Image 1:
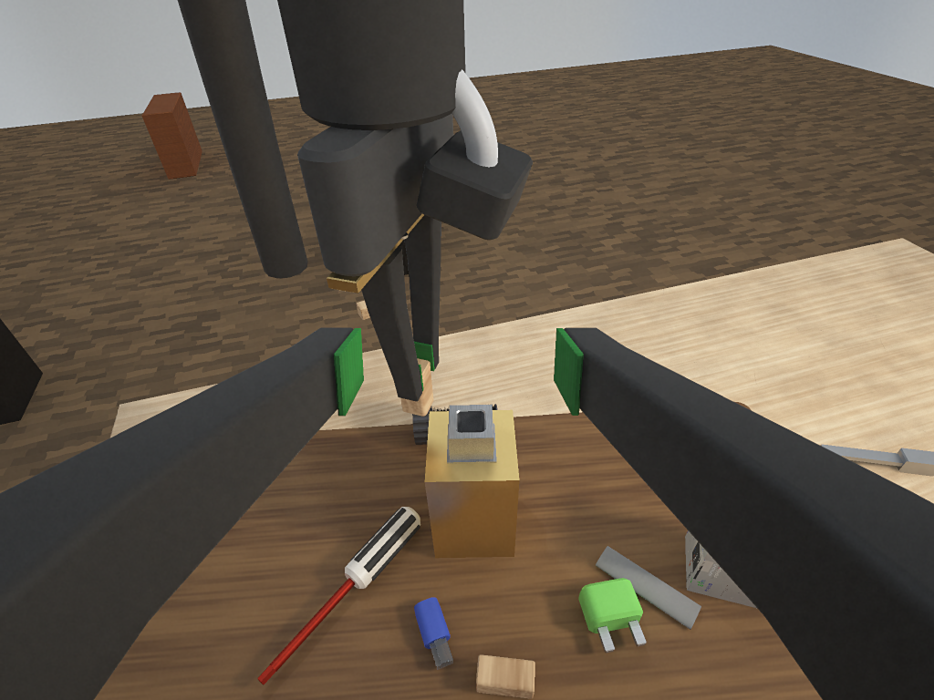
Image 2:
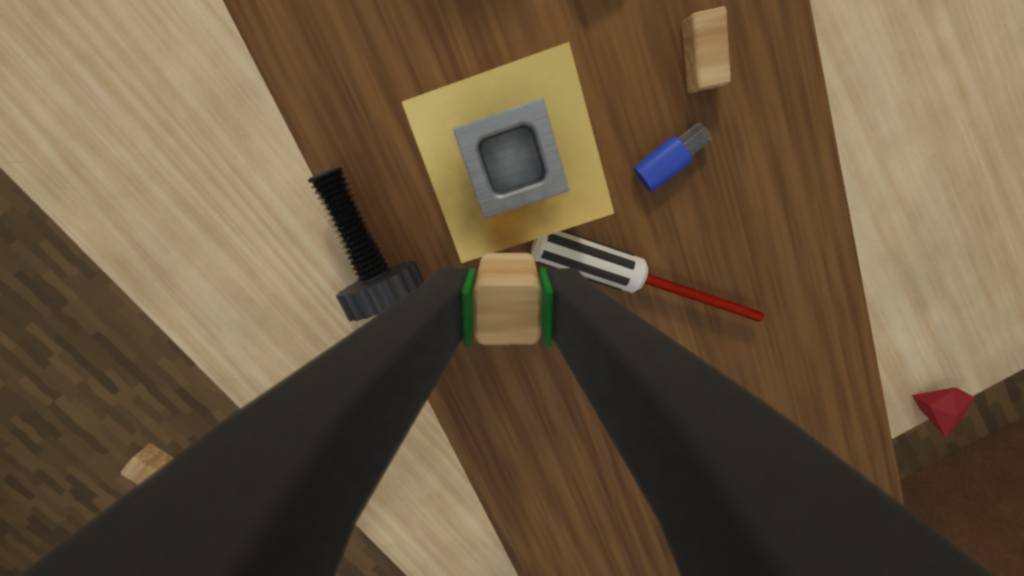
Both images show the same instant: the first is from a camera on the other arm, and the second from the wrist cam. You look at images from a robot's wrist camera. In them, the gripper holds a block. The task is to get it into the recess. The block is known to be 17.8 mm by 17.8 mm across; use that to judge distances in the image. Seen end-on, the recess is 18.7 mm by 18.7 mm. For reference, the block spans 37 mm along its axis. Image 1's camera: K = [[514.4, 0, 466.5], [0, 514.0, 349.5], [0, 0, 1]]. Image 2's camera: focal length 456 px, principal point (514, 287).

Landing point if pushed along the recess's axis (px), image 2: (507, 277)

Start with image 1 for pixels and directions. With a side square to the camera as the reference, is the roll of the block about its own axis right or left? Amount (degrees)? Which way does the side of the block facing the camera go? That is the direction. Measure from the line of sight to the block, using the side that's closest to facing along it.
28° left
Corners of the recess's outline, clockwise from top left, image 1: (456, 410), (484, 410), (485, 431), (456, 431)

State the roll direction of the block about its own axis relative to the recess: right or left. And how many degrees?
18° left

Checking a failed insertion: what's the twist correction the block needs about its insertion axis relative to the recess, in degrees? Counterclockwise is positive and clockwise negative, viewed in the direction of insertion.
18°

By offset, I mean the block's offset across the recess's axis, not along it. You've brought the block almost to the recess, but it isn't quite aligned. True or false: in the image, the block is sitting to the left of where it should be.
True
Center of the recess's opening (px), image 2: (512, 160)
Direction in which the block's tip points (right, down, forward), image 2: [-0.02, -0.28, 0.96]
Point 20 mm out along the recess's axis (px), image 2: (513, 161)
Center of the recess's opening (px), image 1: (470, 420)

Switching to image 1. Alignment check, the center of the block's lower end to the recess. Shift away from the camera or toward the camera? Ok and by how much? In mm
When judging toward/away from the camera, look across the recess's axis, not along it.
17 mm toward
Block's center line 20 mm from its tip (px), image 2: (507, 295)
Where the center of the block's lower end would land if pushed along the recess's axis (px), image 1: (418, 406)
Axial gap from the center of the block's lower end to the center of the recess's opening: 1 mm
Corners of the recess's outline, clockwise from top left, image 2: (475, 140), (531, 121), (549, 179), (494, 198)
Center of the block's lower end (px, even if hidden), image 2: (507, 278)
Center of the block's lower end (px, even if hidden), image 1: (418, 405)
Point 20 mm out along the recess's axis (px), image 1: (469, 400)

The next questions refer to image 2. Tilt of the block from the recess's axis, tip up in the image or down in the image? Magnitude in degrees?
0°
